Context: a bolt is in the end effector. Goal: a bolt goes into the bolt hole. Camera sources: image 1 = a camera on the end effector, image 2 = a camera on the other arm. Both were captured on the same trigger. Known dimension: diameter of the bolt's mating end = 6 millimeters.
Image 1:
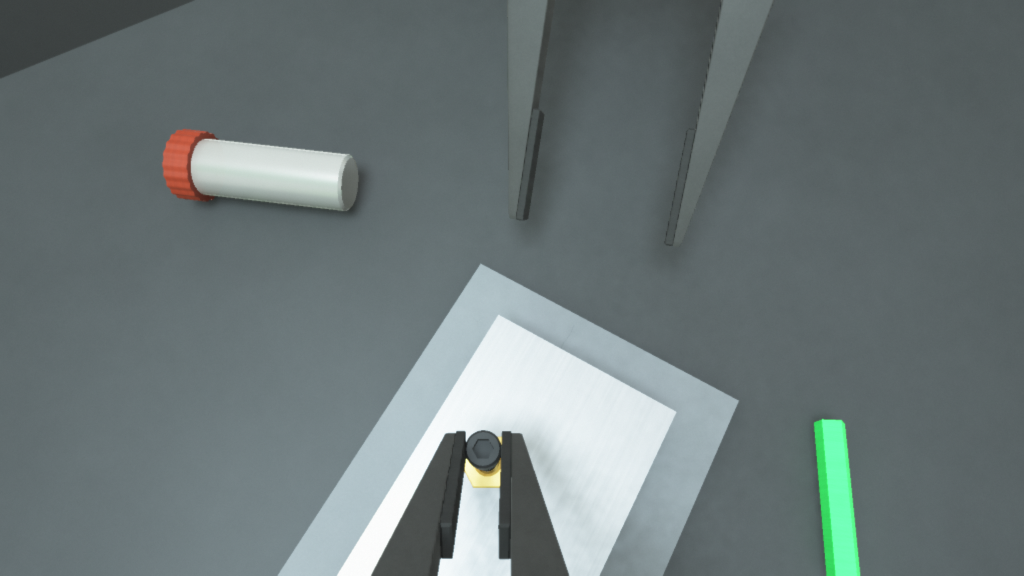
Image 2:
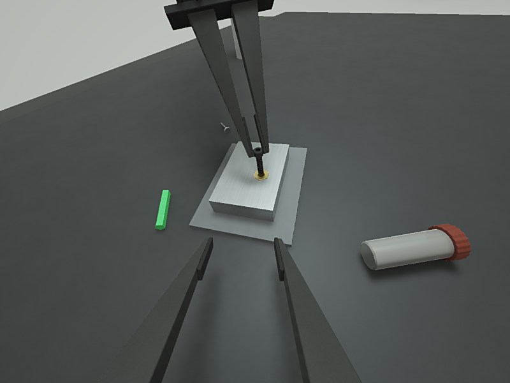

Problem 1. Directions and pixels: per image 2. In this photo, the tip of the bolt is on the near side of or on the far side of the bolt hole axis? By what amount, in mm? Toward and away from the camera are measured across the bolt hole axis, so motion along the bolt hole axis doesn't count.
0.1 mm to the far side
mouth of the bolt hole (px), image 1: (487, 461)
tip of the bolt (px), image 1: (487, 461)
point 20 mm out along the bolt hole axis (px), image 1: (484, 453)
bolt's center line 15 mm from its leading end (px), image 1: (485, 455)
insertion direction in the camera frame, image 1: [0.00, 0.37, 0.93]
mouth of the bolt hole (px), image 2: (261, 173)
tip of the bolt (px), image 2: (260, 172)
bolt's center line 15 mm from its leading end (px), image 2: (259, 161)
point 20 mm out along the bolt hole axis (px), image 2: (259, 159)
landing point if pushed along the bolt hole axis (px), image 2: (261, 173)
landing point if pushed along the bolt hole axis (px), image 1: (487, 461)
